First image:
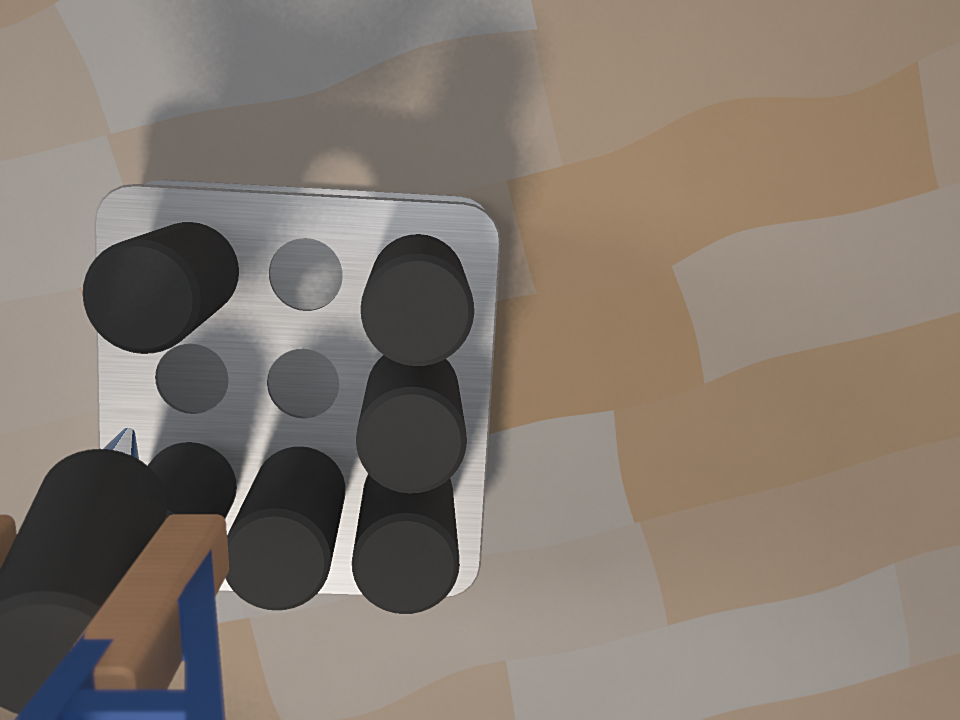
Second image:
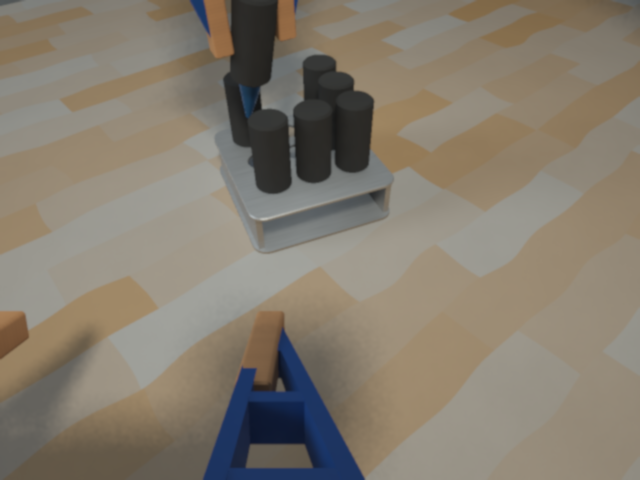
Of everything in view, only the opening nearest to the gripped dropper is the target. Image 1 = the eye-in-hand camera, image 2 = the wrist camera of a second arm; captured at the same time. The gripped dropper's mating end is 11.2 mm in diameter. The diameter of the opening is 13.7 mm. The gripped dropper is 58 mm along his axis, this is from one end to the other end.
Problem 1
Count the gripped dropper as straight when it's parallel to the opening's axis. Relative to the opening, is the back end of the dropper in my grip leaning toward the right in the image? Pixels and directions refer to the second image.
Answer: Yes
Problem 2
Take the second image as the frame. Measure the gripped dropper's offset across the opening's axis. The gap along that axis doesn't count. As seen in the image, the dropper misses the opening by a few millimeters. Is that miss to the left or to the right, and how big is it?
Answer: To the left, 3.5 mm
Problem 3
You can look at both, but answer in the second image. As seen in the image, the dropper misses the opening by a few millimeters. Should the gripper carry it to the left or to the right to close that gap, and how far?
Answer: To the right, 3.5 mm
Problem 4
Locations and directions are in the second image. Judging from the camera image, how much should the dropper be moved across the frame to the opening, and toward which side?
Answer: 3.5 mm toward the right
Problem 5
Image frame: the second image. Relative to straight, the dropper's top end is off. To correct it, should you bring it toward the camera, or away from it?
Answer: away
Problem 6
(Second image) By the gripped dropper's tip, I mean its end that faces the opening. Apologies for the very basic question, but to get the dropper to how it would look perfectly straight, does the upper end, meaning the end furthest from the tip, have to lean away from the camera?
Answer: Yes
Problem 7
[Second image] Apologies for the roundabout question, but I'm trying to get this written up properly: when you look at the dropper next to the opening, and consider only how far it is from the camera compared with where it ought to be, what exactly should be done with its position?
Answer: Move it farther from the camera
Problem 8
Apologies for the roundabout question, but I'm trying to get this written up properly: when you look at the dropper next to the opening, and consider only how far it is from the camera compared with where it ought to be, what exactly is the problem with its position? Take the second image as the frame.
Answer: It's too close to the camera
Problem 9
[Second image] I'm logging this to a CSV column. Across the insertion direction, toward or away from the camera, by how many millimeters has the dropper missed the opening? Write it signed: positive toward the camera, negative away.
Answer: 3.8
